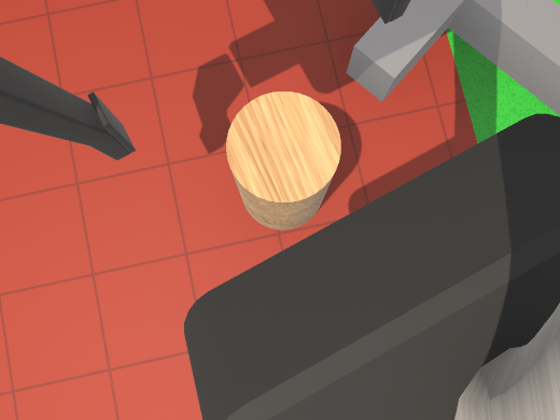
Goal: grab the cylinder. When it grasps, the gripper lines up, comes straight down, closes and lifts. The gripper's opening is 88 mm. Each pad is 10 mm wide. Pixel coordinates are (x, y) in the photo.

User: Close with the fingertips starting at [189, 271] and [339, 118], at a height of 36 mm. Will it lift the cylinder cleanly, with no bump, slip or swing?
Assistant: Yes
